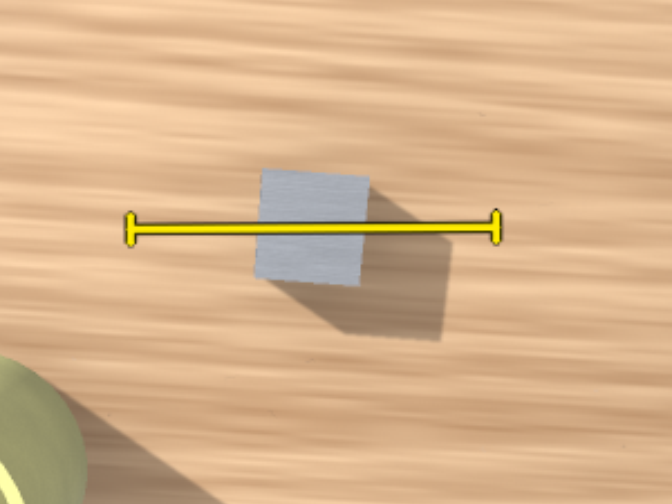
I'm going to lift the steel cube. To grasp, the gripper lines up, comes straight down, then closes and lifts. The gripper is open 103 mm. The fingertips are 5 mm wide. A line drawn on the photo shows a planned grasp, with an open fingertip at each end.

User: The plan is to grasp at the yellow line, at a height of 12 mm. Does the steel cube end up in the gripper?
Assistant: Yes.
